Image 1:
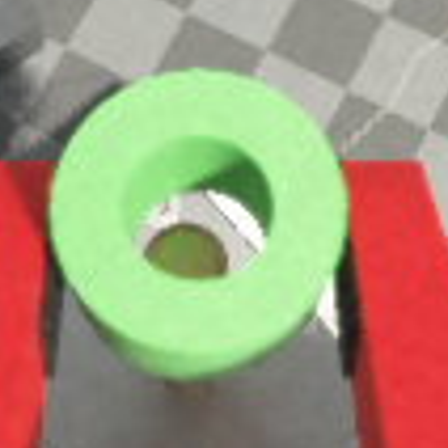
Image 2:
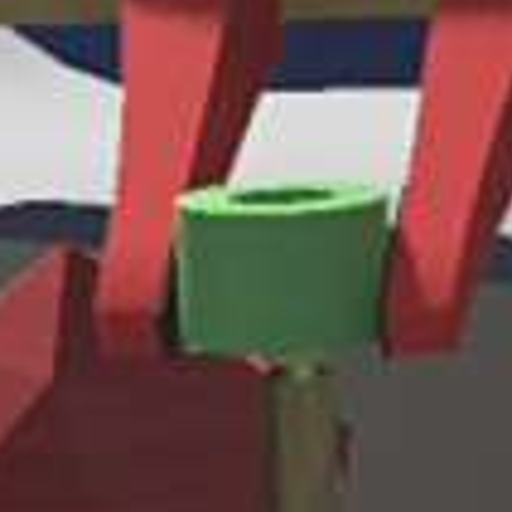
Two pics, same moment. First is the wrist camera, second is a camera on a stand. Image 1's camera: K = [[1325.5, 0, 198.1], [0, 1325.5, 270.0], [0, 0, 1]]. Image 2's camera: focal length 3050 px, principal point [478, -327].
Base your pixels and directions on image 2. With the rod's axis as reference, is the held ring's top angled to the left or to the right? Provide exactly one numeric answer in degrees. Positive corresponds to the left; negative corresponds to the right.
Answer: 0
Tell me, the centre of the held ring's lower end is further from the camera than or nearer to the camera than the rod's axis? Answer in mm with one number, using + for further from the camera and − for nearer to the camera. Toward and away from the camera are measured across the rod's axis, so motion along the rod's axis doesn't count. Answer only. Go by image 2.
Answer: +0.4
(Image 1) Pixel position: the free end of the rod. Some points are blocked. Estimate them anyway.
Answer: [184, 260]
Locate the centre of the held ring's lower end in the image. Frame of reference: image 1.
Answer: [198, 255]
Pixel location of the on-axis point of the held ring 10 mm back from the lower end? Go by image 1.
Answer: [198, 219]
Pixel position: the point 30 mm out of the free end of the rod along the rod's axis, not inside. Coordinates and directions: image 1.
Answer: [179, 128]
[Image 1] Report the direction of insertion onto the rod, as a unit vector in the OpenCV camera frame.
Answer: [0.00, 0.24, 0.97]
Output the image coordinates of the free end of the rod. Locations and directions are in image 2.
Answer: [298, 360]
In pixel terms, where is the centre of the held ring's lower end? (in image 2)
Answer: [286, 335]
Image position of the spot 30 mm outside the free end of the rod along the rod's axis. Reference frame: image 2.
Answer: [286, 33]
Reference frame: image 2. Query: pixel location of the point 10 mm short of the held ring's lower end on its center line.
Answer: [282, 226]
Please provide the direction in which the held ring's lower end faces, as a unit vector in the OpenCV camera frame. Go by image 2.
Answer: [0.04, 1.00, -0.03]
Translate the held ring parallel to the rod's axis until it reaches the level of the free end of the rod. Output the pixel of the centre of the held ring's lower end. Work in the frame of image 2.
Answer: [287, 360]
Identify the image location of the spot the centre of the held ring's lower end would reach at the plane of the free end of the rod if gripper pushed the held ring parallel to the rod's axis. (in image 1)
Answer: [198, 263]
